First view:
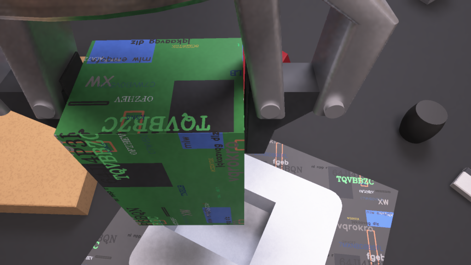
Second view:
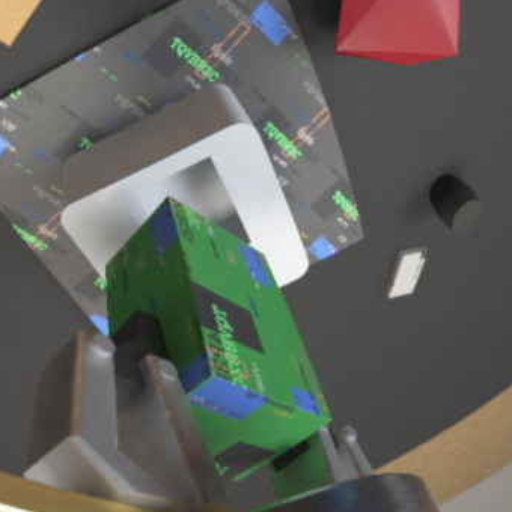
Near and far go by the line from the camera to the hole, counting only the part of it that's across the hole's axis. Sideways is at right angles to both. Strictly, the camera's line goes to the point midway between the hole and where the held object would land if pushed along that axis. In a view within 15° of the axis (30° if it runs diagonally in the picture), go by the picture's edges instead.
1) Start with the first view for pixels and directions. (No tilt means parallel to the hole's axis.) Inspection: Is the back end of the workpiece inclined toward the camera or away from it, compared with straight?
The back end is inclined 2.6° away from the camera.
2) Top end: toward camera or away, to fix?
toward
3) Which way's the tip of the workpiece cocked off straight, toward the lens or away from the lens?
Toward
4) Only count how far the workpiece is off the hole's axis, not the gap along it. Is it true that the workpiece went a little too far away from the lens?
Yes
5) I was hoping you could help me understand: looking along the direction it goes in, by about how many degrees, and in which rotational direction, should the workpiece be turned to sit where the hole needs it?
25.9° clockwise
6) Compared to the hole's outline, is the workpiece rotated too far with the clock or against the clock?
against
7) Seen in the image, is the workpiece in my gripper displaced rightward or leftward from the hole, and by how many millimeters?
Leftward, 8.6 mm
